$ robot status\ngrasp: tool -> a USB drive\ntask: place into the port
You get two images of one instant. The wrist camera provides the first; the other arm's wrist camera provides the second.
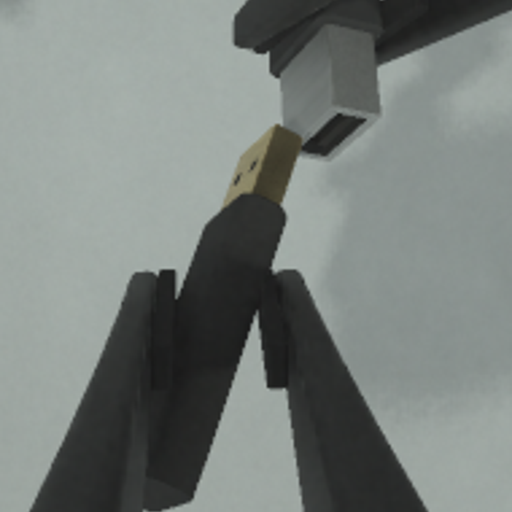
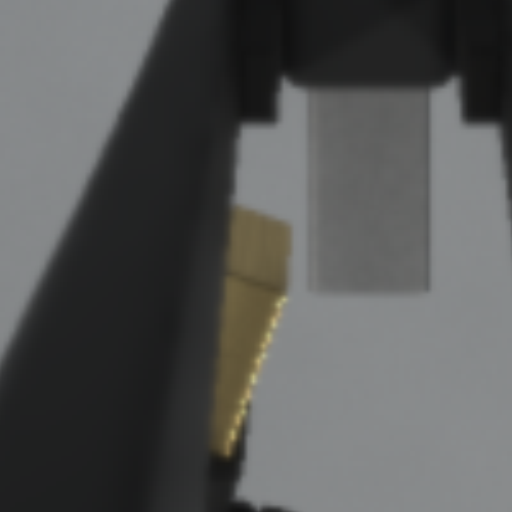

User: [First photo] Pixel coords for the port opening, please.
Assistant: (331, 135)

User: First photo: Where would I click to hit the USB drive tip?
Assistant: (271, 146)

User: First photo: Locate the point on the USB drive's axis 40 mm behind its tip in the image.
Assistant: (175, 415)

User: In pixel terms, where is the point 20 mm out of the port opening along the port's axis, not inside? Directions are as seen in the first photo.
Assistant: (341, 271)

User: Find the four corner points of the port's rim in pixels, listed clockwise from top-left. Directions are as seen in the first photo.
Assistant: (296, 150), (337, 112), (368, 118), (325, 156)

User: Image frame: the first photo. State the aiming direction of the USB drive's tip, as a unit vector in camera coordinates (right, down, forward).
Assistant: [0.32, -0.77, 0.55]

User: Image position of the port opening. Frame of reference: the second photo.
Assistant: (367, 251)

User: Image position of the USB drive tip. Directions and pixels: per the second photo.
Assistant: (260, 245)

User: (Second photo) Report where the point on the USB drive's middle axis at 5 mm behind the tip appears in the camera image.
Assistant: (235, 313)

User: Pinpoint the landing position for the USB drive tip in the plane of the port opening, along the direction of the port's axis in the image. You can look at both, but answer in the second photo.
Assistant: (260, 229)

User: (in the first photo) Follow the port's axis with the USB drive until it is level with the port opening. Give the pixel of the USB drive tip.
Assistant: (271, 139)

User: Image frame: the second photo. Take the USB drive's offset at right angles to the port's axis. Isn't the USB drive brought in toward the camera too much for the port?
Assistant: No

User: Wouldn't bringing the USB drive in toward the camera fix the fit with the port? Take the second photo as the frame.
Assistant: Yes

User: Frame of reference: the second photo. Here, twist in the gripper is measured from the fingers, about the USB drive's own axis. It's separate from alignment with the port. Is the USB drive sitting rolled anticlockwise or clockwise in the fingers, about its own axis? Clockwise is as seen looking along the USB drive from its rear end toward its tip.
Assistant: Clockwise

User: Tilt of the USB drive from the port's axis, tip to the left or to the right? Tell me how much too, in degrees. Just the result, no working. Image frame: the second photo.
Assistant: Right, 20°

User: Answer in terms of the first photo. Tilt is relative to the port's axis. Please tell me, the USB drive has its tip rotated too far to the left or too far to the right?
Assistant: Too far to the right.

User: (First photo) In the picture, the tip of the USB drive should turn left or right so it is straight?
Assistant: left
